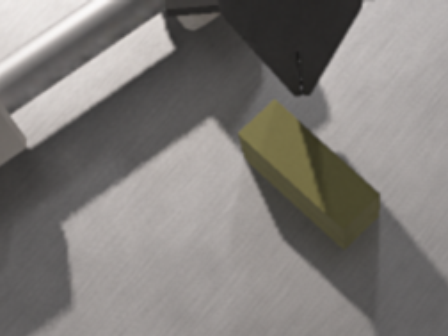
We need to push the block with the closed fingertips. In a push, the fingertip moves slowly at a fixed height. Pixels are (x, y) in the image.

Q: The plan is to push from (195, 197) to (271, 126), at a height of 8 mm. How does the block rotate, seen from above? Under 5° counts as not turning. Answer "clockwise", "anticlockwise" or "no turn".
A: clockwise
